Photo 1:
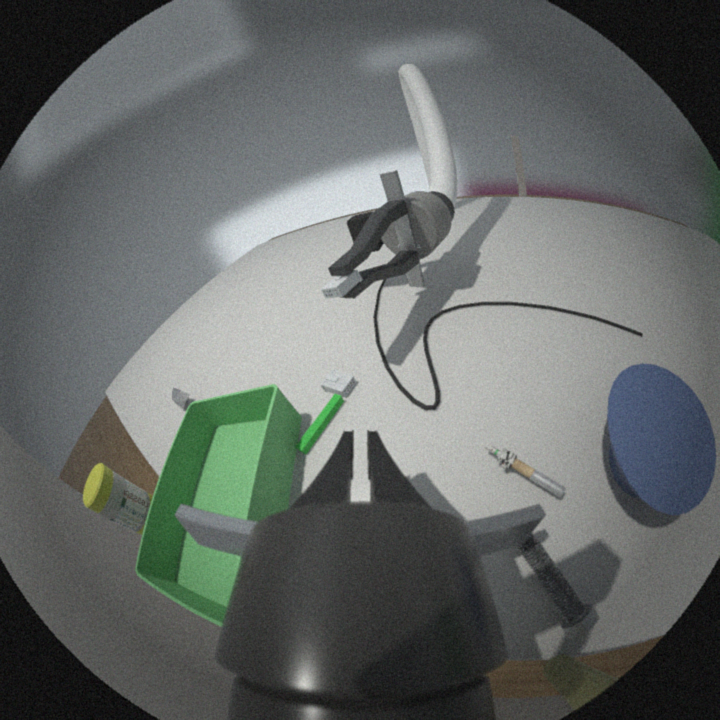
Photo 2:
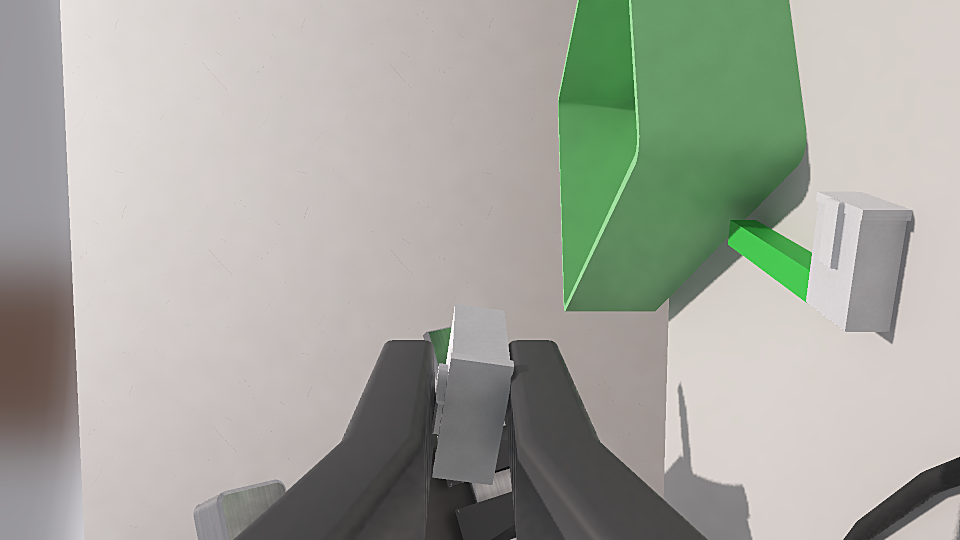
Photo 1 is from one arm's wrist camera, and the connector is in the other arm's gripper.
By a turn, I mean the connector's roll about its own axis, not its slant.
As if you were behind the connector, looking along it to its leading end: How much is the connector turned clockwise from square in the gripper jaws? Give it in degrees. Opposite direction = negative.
9
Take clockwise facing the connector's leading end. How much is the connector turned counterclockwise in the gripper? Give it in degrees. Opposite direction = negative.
9
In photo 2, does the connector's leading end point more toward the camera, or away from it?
away
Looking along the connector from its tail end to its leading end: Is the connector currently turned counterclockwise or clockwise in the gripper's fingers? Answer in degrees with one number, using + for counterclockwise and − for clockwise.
-9
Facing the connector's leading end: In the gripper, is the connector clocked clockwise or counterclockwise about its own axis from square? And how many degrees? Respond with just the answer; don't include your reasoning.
counterclockwise, 9°
